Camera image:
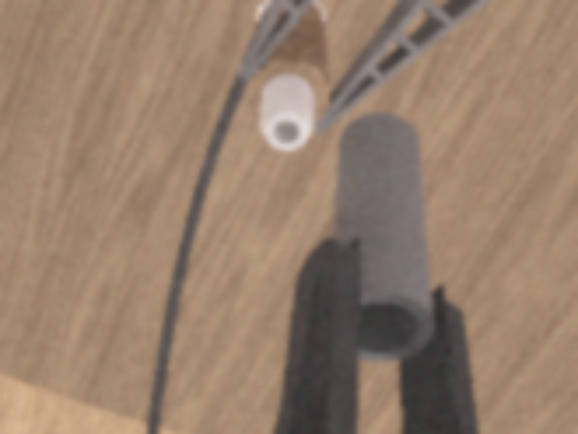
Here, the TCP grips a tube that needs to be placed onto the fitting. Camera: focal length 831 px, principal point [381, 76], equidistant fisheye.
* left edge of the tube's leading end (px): [338, 146]
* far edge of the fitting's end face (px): [288, 150]
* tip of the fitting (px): [286, 132]

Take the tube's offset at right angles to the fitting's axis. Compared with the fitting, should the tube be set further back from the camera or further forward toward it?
Further back

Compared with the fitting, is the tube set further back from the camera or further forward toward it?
Further forward
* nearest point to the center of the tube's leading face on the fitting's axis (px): [285, 159]
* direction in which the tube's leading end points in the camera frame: [-0.01, -0.52, 0.86]
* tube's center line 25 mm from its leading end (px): [379, 221]

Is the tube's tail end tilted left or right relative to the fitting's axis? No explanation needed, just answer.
left

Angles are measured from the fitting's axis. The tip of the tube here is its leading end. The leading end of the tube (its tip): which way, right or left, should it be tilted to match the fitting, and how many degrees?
Left, 4°
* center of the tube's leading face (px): [379, 145]
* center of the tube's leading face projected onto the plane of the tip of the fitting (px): [375, 118]

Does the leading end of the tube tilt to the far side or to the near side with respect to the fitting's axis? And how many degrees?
near side, 4°
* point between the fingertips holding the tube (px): [380, 280]
